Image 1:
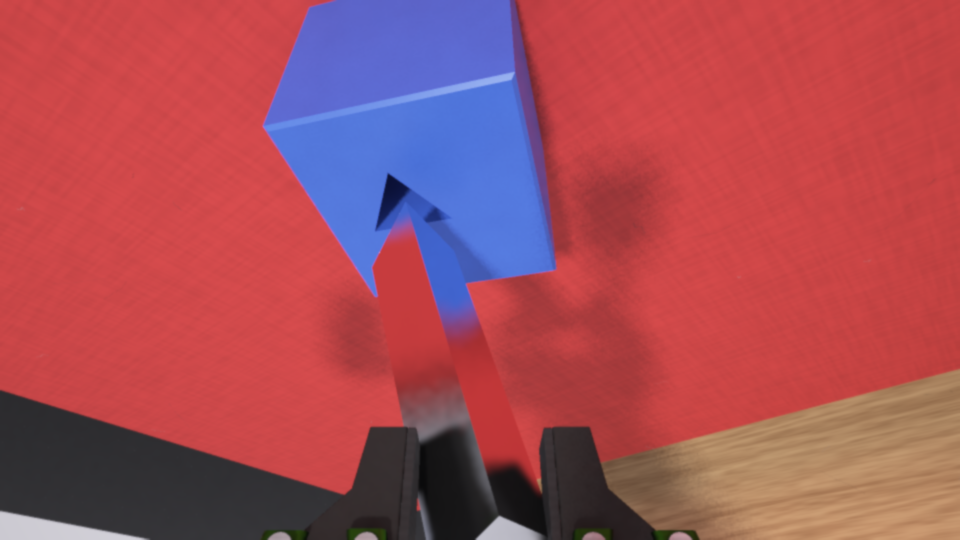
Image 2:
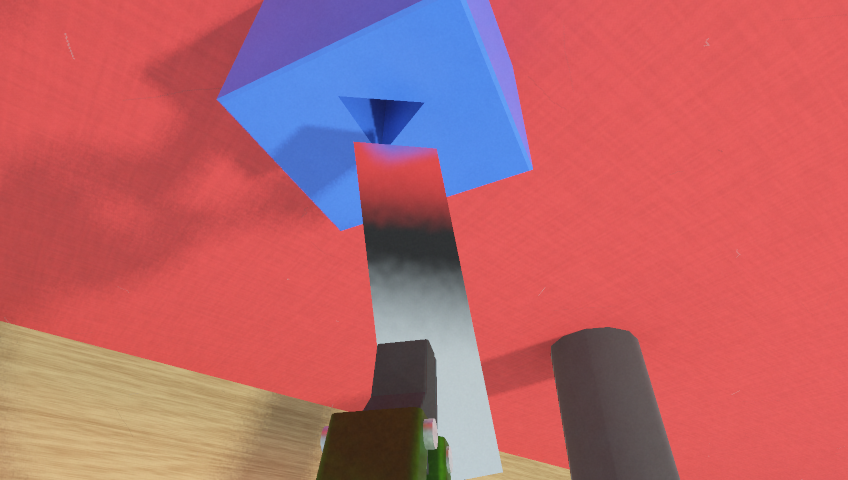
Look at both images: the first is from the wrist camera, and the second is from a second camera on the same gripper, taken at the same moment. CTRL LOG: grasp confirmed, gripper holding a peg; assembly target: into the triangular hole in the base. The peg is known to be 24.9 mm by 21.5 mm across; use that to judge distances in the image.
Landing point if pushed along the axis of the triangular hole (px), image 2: (392, 126)
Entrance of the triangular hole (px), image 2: (381, 119)
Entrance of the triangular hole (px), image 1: (405, 208)
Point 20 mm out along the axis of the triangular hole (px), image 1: (399, 258)
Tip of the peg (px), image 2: (389, 160)

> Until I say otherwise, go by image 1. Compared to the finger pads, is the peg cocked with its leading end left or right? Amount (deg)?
Left, 16 deg
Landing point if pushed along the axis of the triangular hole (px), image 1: (414, 202)
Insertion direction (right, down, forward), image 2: [0.01, -0.78, 0.63]

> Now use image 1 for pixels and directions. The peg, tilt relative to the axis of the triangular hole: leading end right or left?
Left

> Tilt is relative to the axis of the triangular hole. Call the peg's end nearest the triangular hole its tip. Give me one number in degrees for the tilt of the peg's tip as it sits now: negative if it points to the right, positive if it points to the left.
+14°
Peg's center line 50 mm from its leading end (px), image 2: (414, 321)
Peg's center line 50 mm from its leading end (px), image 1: (451, 381)

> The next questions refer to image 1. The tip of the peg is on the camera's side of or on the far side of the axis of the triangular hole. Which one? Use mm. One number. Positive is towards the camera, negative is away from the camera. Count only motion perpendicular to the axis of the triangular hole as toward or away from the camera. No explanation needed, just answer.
3.3

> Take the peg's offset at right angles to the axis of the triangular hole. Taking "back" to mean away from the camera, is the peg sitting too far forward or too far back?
too far forward
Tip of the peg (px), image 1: (411, 240)
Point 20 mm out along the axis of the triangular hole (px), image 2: (376, 162)

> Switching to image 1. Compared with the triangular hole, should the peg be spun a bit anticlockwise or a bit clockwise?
anticlockwise

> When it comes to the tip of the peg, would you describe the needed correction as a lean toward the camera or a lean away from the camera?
Toward

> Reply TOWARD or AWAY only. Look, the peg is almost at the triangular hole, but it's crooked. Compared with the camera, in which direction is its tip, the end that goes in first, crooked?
AWAY

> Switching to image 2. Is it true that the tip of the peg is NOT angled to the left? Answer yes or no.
no

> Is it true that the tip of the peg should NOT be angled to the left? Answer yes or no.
yes
